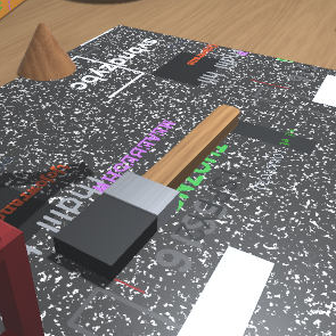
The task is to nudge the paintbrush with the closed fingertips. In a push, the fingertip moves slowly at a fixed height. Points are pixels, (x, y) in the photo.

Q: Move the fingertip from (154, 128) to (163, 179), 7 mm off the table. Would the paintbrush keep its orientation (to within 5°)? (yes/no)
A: no
